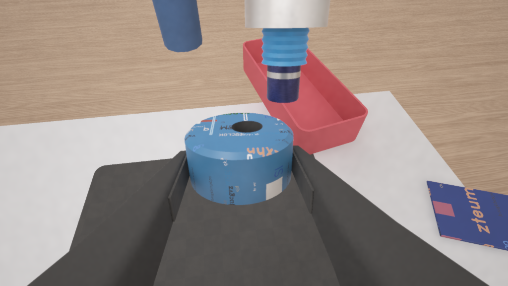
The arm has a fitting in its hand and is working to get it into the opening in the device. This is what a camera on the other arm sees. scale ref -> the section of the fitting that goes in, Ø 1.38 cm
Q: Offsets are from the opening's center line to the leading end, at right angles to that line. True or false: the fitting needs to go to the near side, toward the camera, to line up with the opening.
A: True

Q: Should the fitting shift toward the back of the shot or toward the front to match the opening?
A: Toward the front

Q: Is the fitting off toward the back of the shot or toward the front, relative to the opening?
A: Toward the back

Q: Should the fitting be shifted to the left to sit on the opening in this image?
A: Yes

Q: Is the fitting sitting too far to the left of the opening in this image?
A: No
